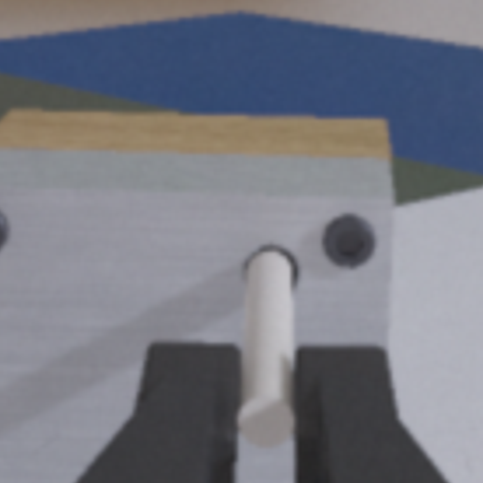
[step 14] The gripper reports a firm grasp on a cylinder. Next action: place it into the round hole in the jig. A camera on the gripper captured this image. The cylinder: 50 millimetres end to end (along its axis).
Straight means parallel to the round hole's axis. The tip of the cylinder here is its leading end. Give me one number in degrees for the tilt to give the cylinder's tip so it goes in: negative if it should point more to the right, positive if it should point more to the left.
-2°
